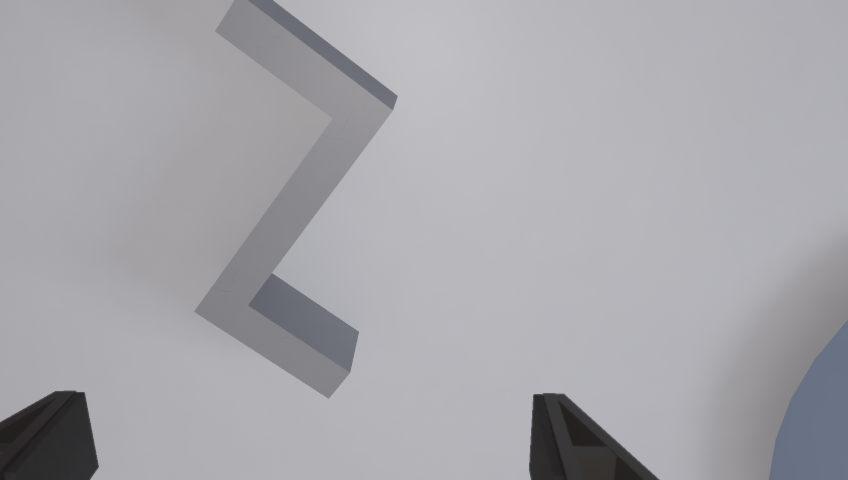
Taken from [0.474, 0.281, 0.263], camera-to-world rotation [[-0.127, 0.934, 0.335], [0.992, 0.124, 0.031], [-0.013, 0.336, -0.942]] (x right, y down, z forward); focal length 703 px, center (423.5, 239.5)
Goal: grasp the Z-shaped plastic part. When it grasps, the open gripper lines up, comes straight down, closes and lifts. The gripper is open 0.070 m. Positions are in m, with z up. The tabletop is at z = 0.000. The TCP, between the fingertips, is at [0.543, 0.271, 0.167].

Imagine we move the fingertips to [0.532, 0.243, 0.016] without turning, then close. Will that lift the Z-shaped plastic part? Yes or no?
Yes
